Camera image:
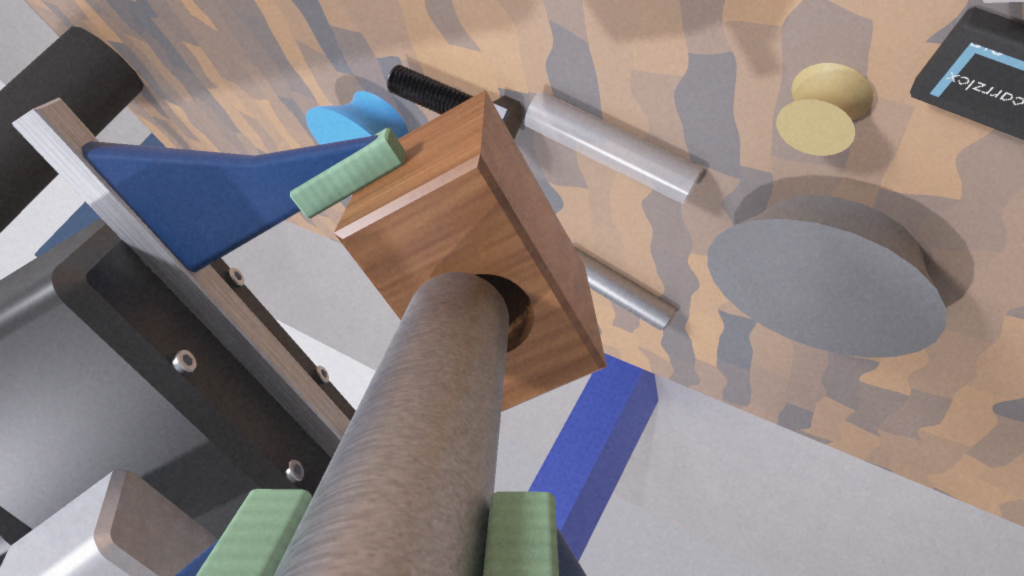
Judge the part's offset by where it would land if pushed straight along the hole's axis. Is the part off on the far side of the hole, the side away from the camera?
No
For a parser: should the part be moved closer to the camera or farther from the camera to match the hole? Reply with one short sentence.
It should be moved farther from the camera.
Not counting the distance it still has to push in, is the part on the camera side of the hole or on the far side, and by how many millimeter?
On the camera side, 1 mm.
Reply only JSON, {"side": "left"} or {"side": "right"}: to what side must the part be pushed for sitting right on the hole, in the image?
{"side": "right"}
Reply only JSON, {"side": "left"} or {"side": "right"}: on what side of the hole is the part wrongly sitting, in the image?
{"side": "left"}
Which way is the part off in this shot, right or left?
It's off to the left.
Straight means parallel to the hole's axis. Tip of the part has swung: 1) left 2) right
2
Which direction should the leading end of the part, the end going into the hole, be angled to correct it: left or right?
left
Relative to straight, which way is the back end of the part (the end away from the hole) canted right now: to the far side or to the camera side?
Camera side
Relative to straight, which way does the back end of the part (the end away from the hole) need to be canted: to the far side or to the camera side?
Far side
